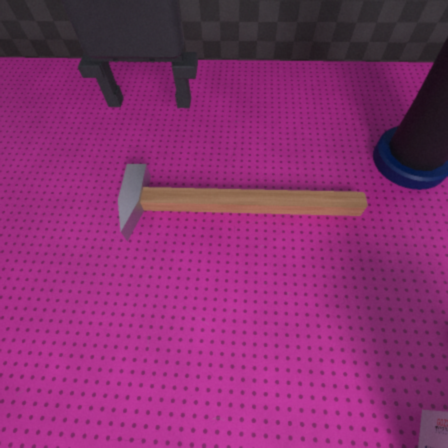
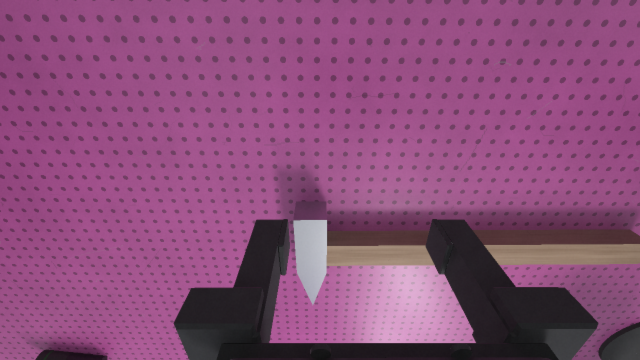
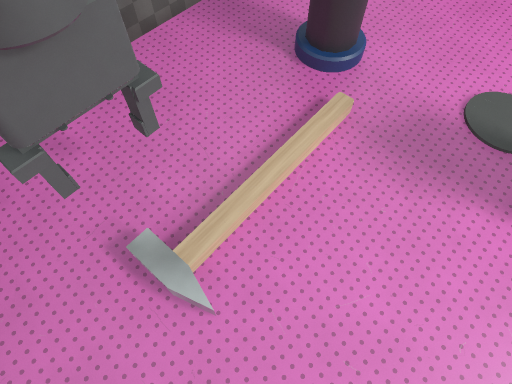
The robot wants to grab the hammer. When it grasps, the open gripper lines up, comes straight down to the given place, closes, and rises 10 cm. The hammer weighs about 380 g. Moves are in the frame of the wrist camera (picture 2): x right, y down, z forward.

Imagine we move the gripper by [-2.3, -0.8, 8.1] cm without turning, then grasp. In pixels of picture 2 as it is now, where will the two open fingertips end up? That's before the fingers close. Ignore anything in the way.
[271, 200] and [353, 200]

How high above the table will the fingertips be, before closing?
0.7 cm

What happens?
It's held firmly, and lifts cleanly.
